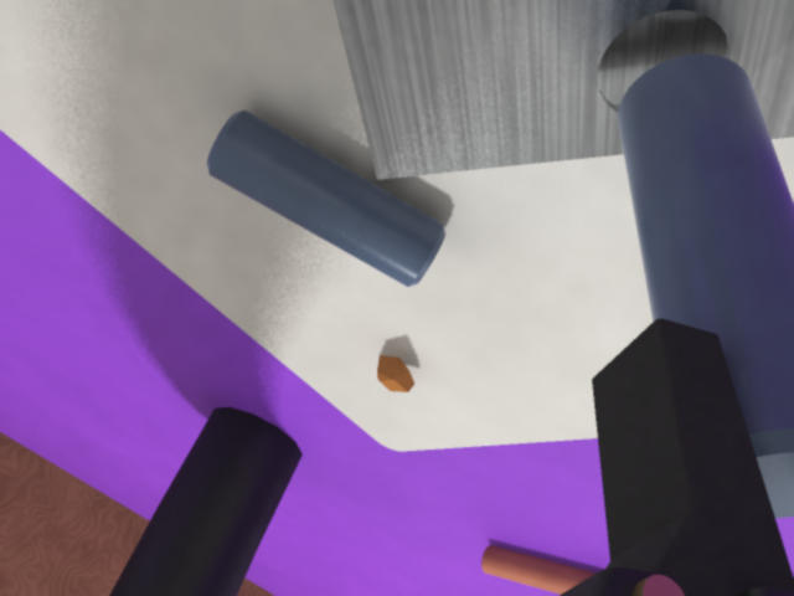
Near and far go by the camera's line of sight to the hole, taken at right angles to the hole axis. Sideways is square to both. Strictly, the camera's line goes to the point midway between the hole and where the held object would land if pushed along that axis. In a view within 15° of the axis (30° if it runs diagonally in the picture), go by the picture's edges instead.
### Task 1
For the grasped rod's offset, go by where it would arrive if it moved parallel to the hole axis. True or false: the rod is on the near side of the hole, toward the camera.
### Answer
False
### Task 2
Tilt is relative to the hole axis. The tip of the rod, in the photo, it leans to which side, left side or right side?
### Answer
right
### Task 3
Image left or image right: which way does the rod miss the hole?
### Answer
Image right
